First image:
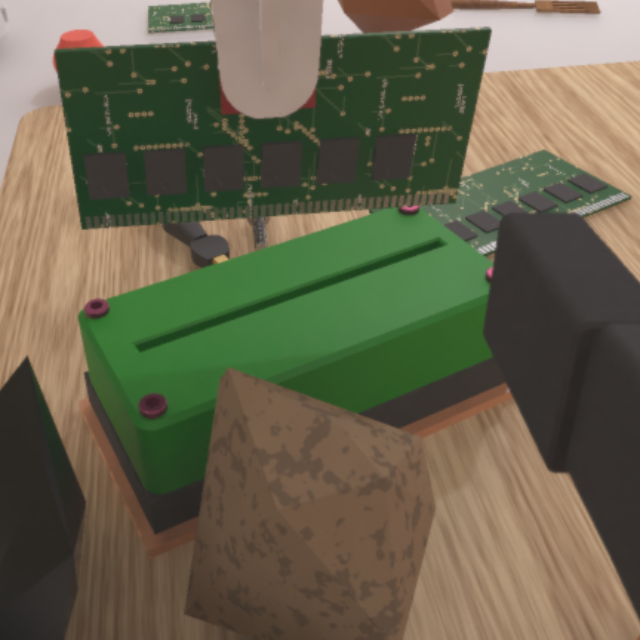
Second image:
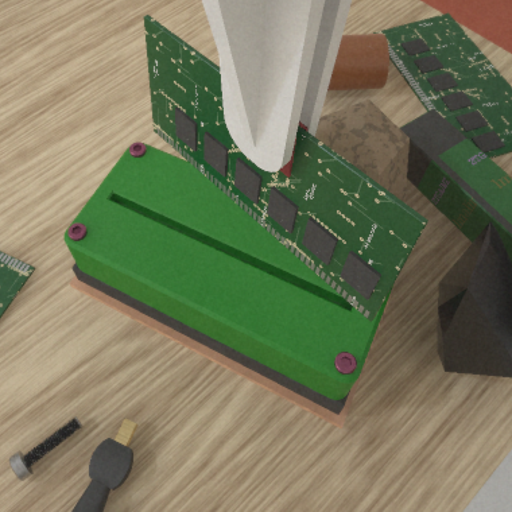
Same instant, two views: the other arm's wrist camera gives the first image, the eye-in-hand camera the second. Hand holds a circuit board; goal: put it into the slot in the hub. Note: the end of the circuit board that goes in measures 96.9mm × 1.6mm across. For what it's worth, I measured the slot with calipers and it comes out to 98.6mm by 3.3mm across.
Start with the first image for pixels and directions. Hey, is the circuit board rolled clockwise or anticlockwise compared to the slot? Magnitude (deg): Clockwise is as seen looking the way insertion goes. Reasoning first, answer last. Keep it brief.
Across its leading end, its midline runs from (91, 227) to (445, 202)
Matched to the slot, that would run from (102, 267) to (418, 169)
So it's rolled about 20° clockwise
Answer: 20° clockwise

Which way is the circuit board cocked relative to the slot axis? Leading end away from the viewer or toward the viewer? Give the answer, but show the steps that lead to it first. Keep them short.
If it were straight, the circuit board would be seen about 58° from end-on
It's seen about 52° from end-on
Its tail end leans 58 - 52 = 6° toward the viewer, so its leading end points away from the viewer
Answer: away

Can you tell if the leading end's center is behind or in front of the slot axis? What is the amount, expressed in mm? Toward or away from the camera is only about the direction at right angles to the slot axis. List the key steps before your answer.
The first image: leading end at (272, 214), slot at (300, 290)
The second image: leading end at (250, 213), slot at (223, 246)
Let g be the gap along the axis, d the offset away from the first image's camera, and s the offset to the right in the first image
s ≈ -7.4 mm
In the first image it looks 19.3 mm out along the axis: 0.79 g + 0.61 d + 0.01 s = 19.3
In the second image it looks 8.9 mm across the axis (right is positive): -0.84 d - 0.54 s = 8.9
Solving: g = 29.0 mm, d = -5.8 mm
Answer: 5.8 mm in front

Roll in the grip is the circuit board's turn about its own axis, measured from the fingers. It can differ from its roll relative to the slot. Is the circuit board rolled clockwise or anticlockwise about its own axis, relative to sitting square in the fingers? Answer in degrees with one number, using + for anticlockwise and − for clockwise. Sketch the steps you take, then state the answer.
Across its leading end, its midline runs from (91, 227) to (445, 202)
Square in the fingers, that would run from (91, 225) to (446, 204)
So it's rolled about 1° anticlockwise
Answer: 1
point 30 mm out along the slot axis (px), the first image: (300, 199)
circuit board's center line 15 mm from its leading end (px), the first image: (273, 166)
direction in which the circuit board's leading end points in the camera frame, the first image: [0.00, 0.77, 0.64]
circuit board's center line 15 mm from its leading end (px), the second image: (254, 184)
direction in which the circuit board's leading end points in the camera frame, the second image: [-0.02, 0.63, 0.77]
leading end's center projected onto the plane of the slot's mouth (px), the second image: (248, 254)
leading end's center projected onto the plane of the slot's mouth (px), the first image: (274, 303)
